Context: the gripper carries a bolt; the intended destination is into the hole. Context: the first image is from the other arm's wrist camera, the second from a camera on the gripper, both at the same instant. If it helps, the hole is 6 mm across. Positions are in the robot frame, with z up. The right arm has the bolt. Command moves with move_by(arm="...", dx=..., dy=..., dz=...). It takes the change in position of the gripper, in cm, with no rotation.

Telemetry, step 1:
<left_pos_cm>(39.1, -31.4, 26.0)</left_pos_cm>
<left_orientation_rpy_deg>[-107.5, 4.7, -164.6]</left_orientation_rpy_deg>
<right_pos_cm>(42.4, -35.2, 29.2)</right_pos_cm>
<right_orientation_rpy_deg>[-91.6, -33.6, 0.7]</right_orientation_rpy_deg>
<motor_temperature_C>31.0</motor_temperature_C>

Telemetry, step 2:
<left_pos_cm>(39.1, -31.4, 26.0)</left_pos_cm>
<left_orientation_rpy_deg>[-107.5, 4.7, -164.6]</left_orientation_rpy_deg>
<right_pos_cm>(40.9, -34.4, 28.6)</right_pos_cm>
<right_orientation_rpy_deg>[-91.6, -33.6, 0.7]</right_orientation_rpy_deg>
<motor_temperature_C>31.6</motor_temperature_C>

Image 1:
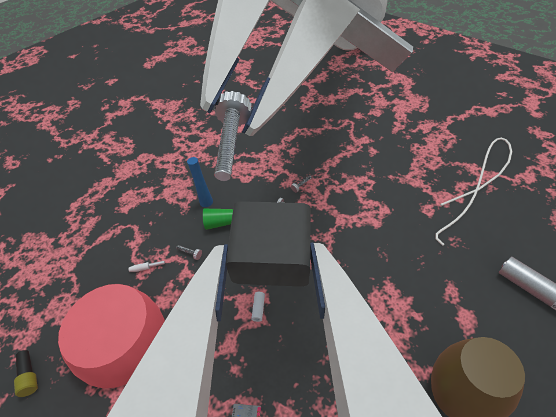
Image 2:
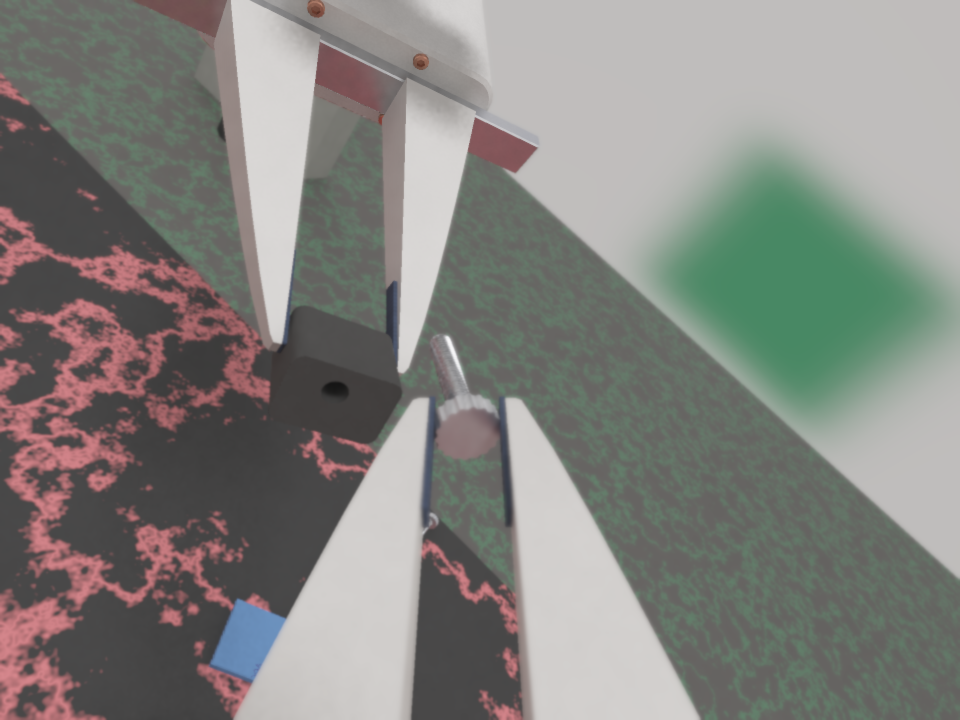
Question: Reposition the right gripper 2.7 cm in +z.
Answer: move_by(arm="right", dx=0.0, dy=0.0, dz=2.7)
